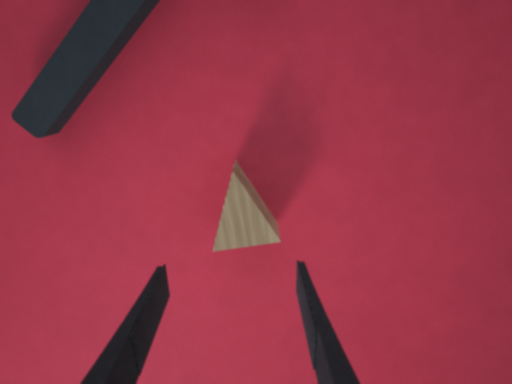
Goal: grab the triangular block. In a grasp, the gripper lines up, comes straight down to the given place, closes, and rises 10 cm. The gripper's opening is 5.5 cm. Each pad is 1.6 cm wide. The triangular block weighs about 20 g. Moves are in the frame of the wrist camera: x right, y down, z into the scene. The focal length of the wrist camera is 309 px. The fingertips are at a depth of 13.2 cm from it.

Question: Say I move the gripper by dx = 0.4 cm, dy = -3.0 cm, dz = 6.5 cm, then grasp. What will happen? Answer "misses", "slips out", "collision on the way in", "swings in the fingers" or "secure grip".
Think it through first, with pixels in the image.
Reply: Open fingertips: (203, 203) and (289, 201)
Their height above the table: 2.2 cm
Way in: clear.
The fingers overlap it by 0.8 cm from their tips.
Width at the pads: 2.6 cm
Once gripped, the pads press on it about 25° from head-on.
Weight: about 20 g
Center of mass: (242, 213), 1.0 cm horizontally from the middle of where it's gripped
The pads can hold that.
Answer: secure grip

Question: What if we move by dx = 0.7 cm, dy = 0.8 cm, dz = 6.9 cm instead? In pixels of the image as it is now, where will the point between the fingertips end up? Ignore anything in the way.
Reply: (251, 260)

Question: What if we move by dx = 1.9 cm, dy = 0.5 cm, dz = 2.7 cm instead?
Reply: (273, 273)

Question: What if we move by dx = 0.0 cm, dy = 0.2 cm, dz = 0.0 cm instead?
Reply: (232, 282)

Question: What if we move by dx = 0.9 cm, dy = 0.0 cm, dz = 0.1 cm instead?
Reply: (253, 277)

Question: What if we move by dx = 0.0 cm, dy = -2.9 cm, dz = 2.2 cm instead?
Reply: (235, 207)

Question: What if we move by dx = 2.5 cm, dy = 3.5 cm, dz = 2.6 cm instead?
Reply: (284, 331)

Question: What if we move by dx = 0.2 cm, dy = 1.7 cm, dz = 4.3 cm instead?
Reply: (241, 286)

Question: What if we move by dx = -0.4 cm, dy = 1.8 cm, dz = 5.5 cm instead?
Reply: (232, 282)
